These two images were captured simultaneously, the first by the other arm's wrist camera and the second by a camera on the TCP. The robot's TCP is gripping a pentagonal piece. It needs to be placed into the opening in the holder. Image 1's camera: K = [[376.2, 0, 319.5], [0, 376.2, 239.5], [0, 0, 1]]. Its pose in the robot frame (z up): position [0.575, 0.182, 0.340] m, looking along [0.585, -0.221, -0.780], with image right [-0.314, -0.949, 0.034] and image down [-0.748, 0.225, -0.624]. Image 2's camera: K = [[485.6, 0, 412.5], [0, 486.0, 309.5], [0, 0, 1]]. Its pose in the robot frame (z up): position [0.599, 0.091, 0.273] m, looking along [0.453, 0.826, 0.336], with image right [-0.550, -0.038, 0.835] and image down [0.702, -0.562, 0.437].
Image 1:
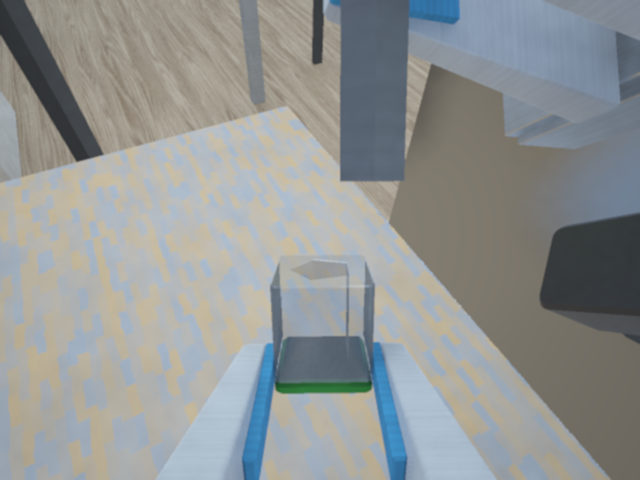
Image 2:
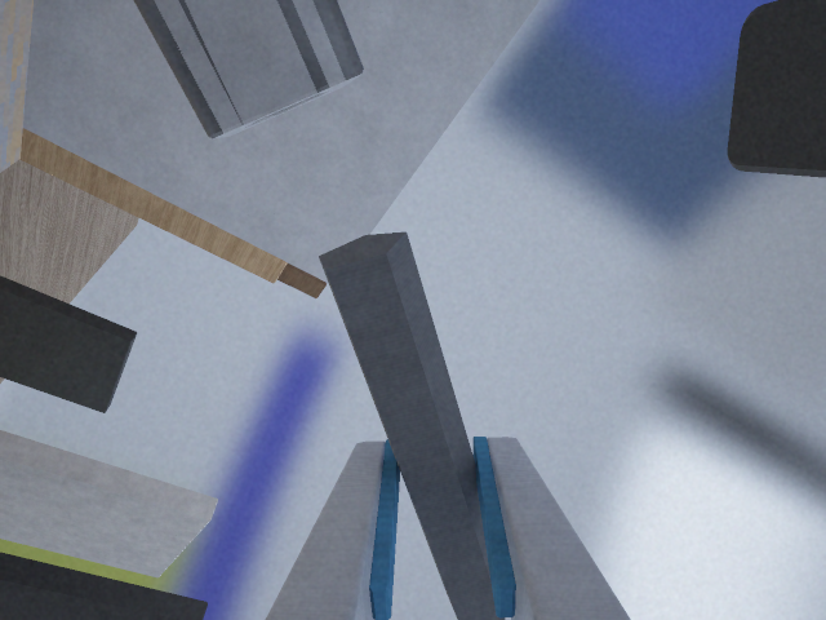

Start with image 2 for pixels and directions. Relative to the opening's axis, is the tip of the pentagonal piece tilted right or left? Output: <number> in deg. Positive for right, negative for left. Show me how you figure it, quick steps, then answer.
Tip at (360, 248)
50 mm back along its center line: (449, 508)
If it were straight, that would be at (474, 495)
The difference has a component of 28.5 px left
At about 5.6 px/mm, that's 28.5 / 5.6 = 5.1 mm
Its tail end leans asin(5.1 / 50) = 6° that way, so its tip points right
So: 6
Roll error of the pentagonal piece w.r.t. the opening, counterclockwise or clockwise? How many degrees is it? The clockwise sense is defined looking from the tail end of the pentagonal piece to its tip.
counterclockwise, 15°
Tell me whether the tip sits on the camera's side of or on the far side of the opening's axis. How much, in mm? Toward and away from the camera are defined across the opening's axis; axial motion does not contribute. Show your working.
Image 2: tip at (360, 248), opening at (288, 108)
Image 1: tip at (371, 181), opening at (322, 268)
Let g be the gap along the axis, d the offset away from image 2's camera, and s the offset to the right in image 2
s ≈ 0.9 mm
In image 2 it looks 19.5 mm out along the axis: 1.0 g + 0.03 d = 19.5
In image 1 it looks 10.6 mm across the axis (right is positive): -1.0 d + 0.03 s = 10.6
Solving: g = 19.8 mm, d = -10.6 mm
So: camera's side, 10.6 mm
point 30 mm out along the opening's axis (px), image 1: (320, 131)
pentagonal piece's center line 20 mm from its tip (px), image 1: (372, 81)
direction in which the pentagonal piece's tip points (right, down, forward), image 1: [0.01, 0.99, 0.16]
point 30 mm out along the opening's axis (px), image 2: (373, 290)
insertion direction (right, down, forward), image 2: [-0.37, -0.84, -0.41]
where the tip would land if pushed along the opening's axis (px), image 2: (293, 103)
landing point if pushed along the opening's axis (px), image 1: (369, 268)
